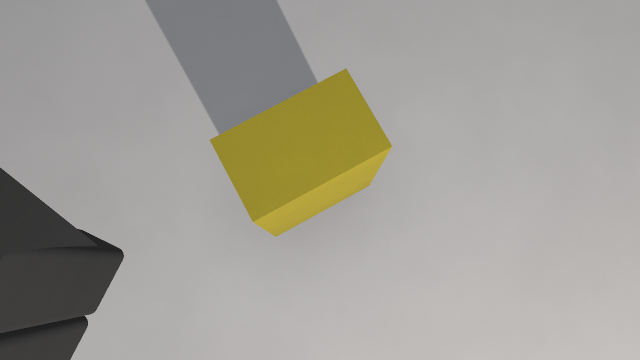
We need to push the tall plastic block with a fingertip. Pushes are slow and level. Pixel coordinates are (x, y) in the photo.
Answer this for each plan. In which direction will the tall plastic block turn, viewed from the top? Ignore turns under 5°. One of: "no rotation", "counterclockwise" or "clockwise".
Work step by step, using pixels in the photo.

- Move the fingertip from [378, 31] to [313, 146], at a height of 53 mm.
Center of mass: [304, 167]
The line of the push goes through the center of mass.
That leaves almost no lever to turn it.
Answer: no rotation
